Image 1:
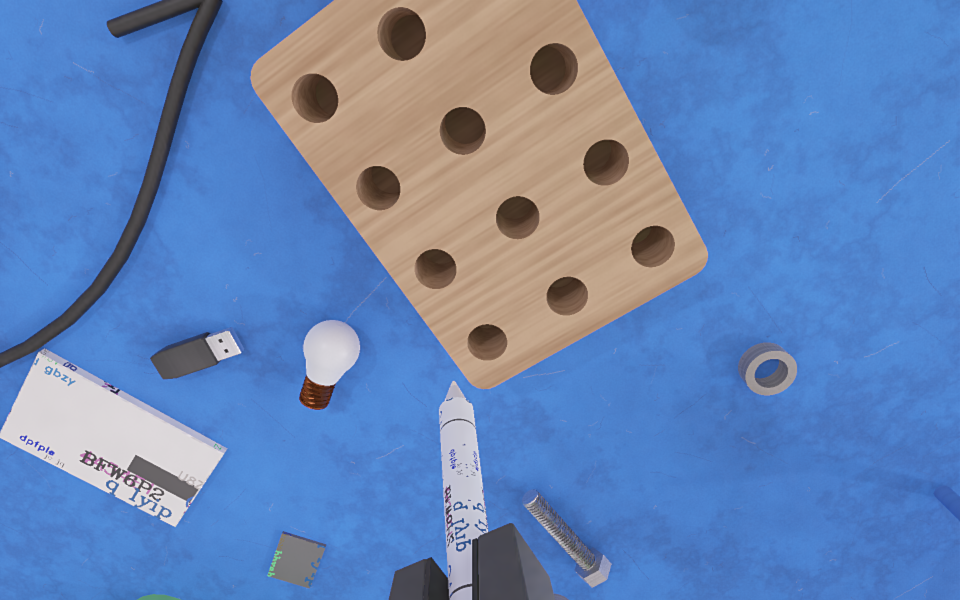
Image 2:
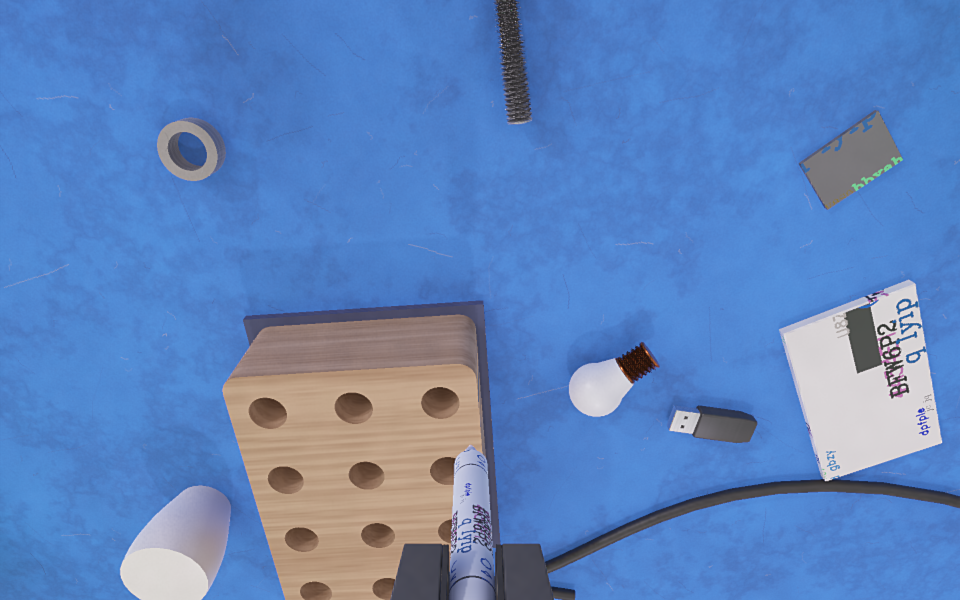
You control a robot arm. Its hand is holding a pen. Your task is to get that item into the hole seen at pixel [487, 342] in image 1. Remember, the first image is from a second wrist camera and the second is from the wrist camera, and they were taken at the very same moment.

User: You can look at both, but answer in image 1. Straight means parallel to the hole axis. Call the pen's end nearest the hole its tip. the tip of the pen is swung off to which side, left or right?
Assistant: left
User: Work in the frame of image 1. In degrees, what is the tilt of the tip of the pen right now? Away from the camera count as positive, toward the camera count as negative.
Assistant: -11°
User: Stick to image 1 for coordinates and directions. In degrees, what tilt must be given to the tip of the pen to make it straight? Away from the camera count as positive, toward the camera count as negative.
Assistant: +11°
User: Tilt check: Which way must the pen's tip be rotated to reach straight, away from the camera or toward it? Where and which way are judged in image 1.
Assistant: The tip must be rotated 11° away from the camera.
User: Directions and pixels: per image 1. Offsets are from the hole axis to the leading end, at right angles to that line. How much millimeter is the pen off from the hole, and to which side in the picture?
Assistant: 11.3 mm to the left
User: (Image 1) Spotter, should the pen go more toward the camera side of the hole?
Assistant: Yes
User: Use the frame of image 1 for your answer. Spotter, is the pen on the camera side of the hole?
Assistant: No
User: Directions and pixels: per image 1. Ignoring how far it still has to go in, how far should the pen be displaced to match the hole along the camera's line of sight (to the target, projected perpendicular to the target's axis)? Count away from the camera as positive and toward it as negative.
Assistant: -4.3 mm
